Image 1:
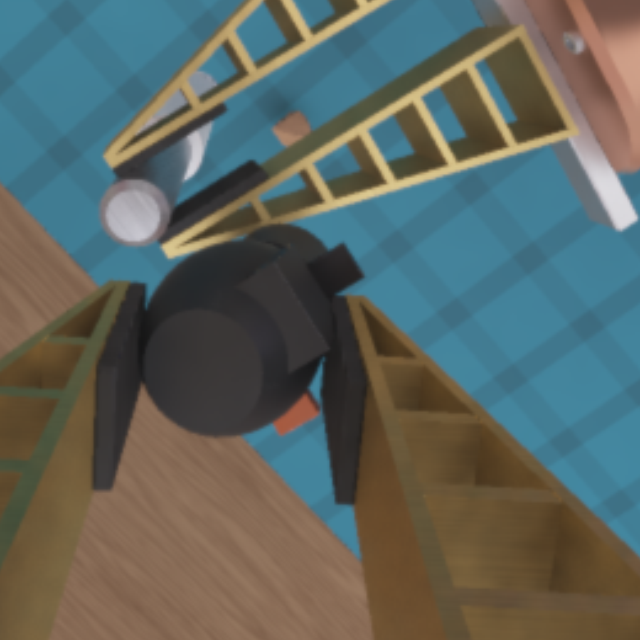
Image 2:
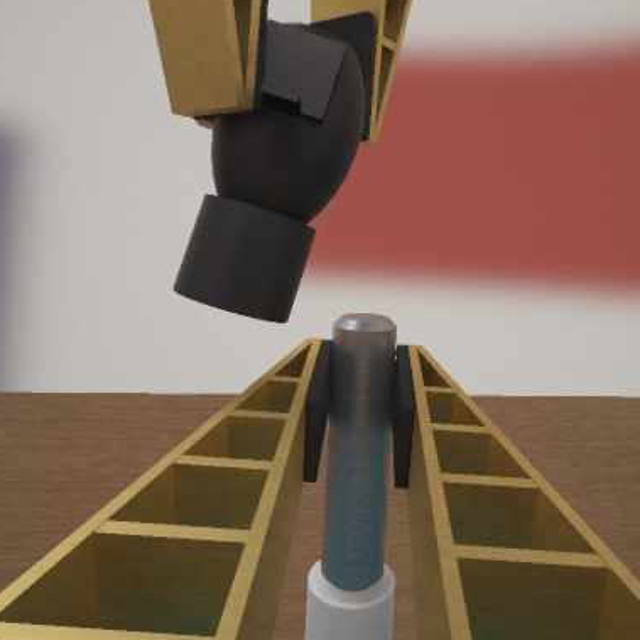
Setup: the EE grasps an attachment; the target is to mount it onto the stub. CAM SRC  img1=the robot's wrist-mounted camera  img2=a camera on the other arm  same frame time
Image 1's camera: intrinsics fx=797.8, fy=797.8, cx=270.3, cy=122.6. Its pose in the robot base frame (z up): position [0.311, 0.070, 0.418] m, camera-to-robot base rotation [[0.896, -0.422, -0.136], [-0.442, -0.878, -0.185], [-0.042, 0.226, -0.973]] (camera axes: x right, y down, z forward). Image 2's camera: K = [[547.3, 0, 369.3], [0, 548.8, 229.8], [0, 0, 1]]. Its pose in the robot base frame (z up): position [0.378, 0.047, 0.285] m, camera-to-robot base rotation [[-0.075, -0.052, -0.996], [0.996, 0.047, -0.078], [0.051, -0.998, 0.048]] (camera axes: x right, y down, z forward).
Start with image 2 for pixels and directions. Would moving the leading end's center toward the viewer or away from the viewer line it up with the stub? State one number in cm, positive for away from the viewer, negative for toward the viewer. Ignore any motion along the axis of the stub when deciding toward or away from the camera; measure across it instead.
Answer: 1.6

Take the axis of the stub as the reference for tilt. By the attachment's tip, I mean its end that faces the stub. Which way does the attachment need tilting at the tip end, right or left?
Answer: Right

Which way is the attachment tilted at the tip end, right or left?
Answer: Left

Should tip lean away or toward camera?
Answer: away

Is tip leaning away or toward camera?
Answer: toward
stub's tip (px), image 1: [133, 215]
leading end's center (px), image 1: [282, 277]
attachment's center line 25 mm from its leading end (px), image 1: [251, 313]
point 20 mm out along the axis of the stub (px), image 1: [114, 251]
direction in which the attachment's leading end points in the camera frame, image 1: [0.22, -0.04, 0.97]
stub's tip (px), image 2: [365, 317]
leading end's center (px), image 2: [231, 306]
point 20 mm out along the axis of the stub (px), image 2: [370, 224]
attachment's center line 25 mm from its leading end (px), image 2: [273, 176]
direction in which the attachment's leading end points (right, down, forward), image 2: [-0.29, 0.95, -0.11]
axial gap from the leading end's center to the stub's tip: 0.4 cm
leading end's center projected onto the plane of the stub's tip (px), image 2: [230, 328]
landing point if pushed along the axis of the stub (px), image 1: [282, 270]

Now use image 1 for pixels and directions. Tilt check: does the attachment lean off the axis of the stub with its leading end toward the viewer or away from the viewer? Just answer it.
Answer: away

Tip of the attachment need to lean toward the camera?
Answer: Yes
